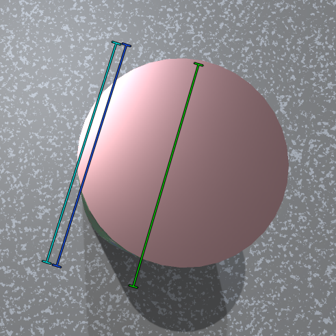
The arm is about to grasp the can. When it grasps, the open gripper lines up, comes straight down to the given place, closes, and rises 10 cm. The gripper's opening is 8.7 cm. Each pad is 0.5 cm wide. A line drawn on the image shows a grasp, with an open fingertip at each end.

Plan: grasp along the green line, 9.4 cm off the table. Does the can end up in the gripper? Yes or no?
Yes
